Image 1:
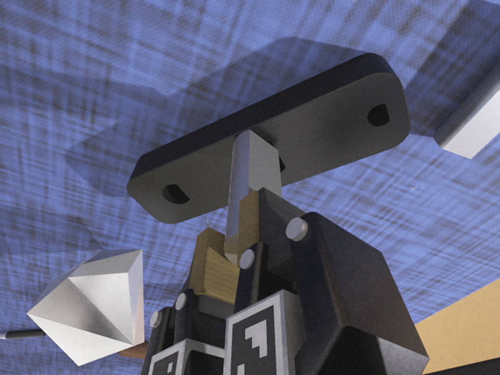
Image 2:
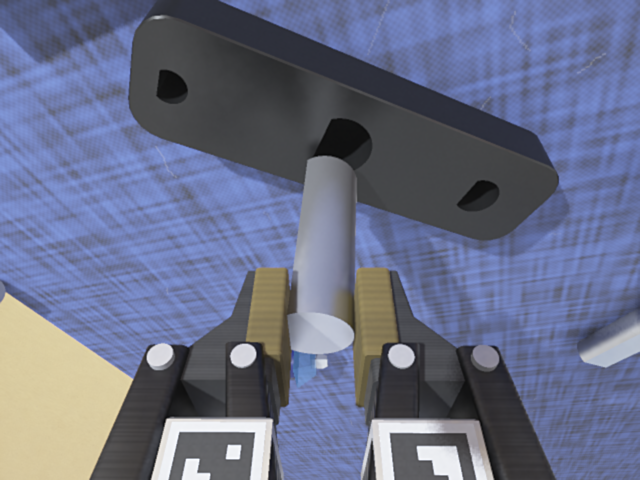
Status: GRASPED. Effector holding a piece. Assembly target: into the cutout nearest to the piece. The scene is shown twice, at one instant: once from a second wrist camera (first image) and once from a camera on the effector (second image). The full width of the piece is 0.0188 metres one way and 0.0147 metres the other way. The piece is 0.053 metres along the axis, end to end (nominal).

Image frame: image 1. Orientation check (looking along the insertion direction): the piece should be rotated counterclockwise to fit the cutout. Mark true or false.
False
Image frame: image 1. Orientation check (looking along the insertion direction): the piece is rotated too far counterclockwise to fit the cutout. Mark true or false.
True
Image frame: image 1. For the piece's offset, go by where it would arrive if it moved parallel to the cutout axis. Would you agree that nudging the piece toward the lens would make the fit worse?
Yes
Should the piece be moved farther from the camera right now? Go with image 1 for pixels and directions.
Yes
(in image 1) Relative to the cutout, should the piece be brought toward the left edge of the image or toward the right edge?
It should be brought toward the right edge.
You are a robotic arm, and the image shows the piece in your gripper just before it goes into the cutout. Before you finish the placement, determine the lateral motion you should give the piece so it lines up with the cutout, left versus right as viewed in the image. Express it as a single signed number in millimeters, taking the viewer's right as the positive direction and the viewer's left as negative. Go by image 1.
+4.7 mm
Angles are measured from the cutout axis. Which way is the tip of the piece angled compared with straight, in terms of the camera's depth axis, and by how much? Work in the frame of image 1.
Away from the camera, 2°
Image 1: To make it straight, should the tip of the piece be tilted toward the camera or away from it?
The tip should be tilted 2° toward the camera.
